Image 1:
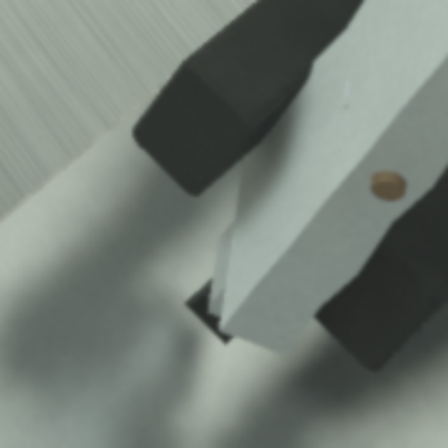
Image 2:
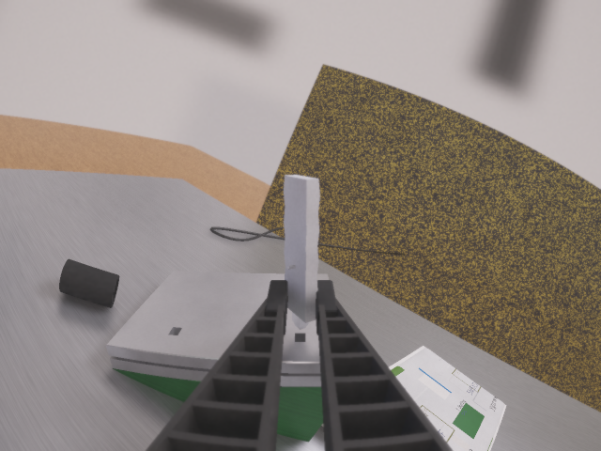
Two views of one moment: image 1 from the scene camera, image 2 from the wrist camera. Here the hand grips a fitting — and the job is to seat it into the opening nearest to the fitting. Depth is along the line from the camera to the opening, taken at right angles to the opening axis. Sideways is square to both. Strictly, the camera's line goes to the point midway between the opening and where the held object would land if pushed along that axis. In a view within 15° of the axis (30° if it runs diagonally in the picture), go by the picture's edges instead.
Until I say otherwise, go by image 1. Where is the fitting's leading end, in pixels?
[226, 297]
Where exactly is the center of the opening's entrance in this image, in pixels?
[228, 302]
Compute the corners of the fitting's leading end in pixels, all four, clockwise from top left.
[213, 271], [244, 283], [239, 324], [208, 312]
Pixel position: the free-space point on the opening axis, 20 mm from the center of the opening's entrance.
[341, 164]
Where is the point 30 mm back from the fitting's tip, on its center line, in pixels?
[404, 81]
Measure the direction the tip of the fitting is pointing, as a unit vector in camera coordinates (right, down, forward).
[-0.31, 0.64, 0.70]
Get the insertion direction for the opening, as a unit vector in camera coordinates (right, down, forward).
[-0.31, 0.64, 0.70]
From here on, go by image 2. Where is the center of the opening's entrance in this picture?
[300, 337]
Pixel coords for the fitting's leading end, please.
[300, 326]
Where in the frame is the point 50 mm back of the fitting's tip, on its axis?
[300, 204]
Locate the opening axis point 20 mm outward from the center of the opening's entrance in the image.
[300, 293]
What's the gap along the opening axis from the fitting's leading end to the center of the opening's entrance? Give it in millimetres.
3.5 mm
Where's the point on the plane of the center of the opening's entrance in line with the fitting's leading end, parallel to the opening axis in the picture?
[300, 333]
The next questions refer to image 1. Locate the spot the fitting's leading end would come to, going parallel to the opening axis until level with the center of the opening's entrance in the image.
[207, 320]
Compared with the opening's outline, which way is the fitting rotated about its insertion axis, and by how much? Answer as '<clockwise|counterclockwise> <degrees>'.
counterclockwise 31
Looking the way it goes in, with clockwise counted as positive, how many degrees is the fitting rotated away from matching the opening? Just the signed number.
-31
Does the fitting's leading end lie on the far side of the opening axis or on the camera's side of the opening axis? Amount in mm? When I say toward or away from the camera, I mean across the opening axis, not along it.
camera's side, 2.7 mm
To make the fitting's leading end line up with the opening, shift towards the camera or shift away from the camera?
away
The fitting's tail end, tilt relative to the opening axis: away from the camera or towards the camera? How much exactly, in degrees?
0°
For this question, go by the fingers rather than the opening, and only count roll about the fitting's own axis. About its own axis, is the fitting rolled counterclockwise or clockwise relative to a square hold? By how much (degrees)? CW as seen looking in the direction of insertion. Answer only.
counterclockwise, 31°
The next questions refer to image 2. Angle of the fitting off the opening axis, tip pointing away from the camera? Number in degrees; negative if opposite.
0
